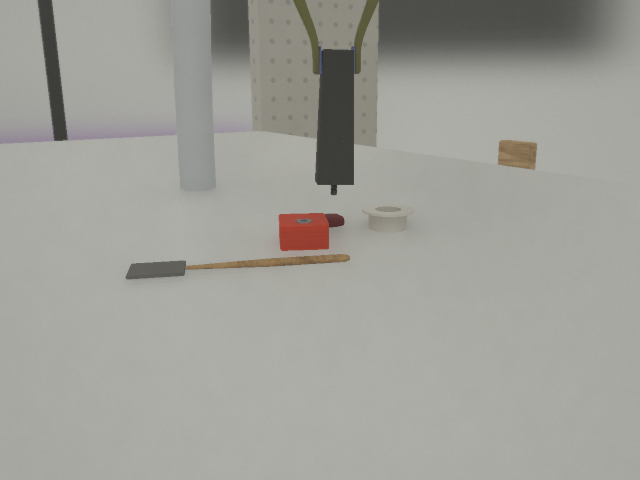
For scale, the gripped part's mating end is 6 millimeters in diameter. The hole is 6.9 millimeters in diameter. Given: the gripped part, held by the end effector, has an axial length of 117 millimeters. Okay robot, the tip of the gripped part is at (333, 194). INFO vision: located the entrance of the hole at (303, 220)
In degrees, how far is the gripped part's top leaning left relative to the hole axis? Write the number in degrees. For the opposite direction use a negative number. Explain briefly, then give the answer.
Tip at (333, 194)
50 mm back along its center line: (335, 134)
If it were straight, that would be at (333, 135)
The difference has a component of 1.6 px right
At about 1.21 px/mm, that's 1.6 / 1.21 = 1.3 mm
Its top leans asin(1.3 / 50) = 1° that way, so its tip points left
Answer: -1
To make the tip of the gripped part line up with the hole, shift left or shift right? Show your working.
Tip at (333, 194), hole at (303, 220)
Gap along the axis ≈ 19.0 mm
Pushed straight in, it lands at (333, 216)
Its miss has a component of 29.9 px right
Scale that way ≈ 1.19 px/mm
Offset = 29.9 / 1.19 = 25.1 mm
Answer: left
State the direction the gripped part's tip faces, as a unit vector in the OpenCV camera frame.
[-0.02, 0.98, 0.20]
